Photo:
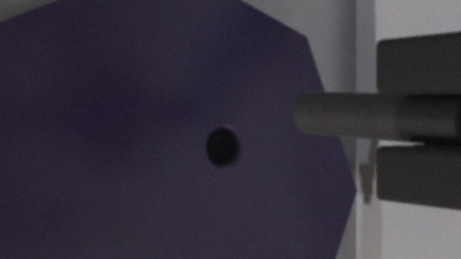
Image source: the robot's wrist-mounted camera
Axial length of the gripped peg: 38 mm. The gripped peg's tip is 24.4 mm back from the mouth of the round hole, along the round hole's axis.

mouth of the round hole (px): (224, 146)
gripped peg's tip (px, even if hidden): (308, 112)
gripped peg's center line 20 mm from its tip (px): (385, 116)
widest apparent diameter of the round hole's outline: 39 px
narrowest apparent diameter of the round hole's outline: 33 px
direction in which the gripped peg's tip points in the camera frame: [-0.50, -0.05, 0.86]
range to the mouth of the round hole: 17.6 cm
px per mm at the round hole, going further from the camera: 4.2
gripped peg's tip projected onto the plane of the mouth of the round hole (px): (235, 112)
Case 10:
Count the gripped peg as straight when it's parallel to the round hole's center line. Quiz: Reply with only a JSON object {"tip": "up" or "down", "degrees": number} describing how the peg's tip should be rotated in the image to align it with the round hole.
{"tip": "down", "degrees": 1.9}
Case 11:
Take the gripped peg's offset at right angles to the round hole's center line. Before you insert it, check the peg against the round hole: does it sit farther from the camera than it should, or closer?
Farther
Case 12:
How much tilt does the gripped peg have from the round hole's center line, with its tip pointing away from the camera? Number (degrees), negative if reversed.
-0.7
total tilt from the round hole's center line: 2.0°
